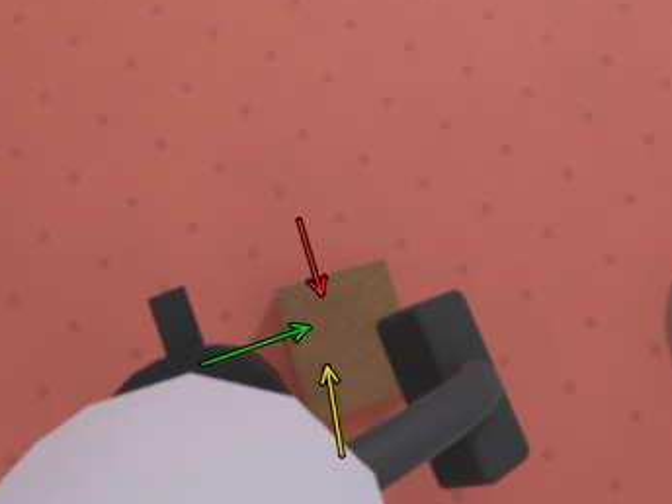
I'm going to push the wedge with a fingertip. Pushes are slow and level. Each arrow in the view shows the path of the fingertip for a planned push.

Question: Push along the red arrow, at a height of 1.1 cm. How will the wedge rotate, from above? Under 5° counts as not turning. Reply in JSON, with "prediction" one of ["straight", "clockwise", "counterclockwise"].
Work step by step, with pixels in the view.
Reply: The push goes from (298, 219) to (321, 294).
In the view, it goes mostly down.
The center of mass is at (334, 341).
The push's line passes through the center of mass.
Pushing down, through the center of mass, slides it with almost no turn.
Answer: {"prediction": "straight"}
